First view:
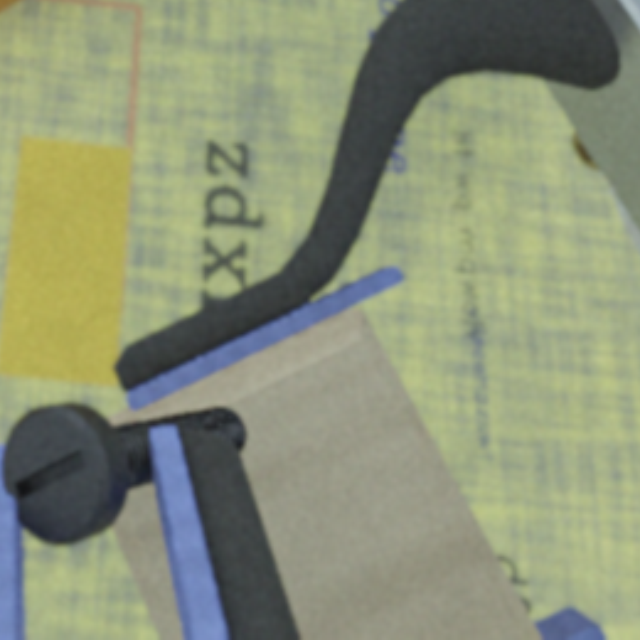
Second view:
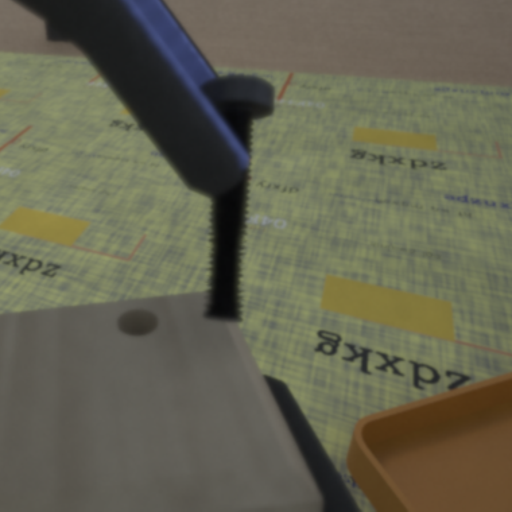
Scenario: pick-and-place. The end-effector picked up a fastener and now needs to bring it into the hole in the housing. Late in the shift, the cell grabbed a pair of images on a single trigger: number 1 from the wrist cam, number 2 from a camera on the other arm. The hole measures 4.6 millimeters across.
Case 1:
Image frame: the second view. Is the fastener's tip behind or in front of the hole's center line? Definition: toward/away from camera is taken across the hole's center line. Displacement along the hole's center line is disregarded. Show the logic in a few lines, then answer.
The second view: tip at [222, 319], hole at [137, 322]
The first view: tip at [224, 432], hole at [210, 556]
Let g be the gap along the axis, d the offset away from the second view's camera, and s the offset to the right in the second view
s ≈ 8.7 mm
In the second view it looks -0.2 mm out along the axis: 0.78 g + 0.62 d - 0.06 s = -0.2
In the first view it looks 6.1 mm across the axis (right is positive): -0.94 d + 0.33 s = 6.1
Solving: g = 3.1 mm, d = -3.4 mm
=> in front

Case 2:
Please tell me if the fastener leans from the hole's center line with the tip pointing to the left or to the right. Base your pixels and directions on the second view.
left

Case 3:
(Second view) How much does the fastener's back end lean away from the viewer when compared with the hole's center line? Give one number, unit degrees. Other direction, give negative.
33
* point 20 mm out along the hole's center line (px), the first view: [257, 630]
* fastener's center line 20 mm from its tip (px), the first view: [84, 466]
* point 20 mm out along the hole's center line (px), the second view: [124, 149]
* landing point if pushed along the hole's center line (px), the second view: [222, 344]
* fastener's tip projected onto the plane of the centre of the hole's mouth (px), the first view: [218, 428]
